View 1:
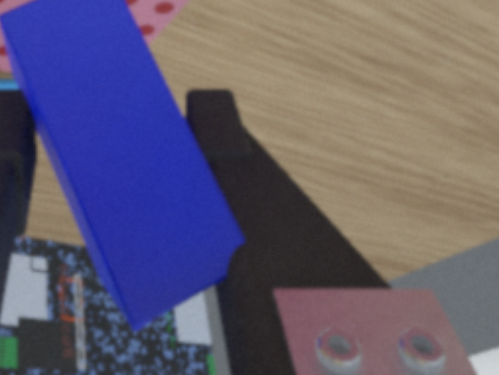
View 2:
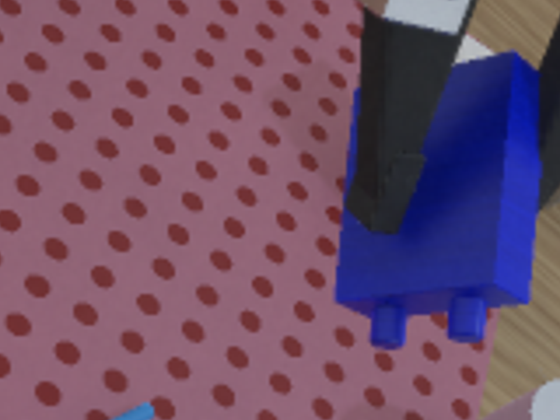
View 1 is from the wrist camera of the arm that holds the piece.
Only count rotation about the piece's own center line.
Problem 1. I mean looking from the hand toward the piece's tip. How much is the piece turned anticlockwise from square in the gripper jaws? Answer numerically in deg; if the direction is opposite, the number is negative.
26

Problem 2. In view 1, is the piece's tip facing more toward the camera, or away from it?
away

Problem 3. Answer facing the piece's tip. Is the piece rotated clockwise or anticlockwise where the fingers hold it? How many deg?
26 degrees clockwise

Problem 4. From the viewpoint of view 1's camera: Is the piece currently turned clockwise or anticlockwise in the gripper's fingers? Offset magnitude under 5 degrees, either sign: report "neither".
anticlockwise

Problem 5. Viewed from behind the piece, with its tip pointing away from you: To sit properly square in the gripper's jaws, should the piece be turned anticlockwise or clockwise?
clockwise
